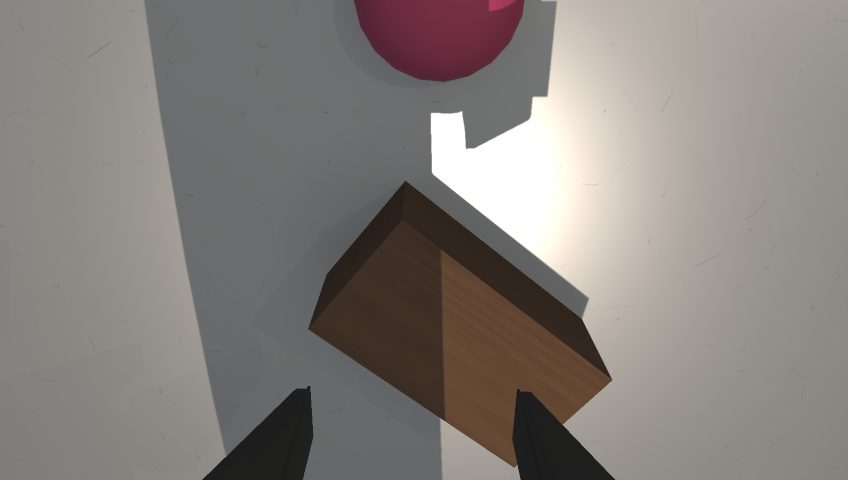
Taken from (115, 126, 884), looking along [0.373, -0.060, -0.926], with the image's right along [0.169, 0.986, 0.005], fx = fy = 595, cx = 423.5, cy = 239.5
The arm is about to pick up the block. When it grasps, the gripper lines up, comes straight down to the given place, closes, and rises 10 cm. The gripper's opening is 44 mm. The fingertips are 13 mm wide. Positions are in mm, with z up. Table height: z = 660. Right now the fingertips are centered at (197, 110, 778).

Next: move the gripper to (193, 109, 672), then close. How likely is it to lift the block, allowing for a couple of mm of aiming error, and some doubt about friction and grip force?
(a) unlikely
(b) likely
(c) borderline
a
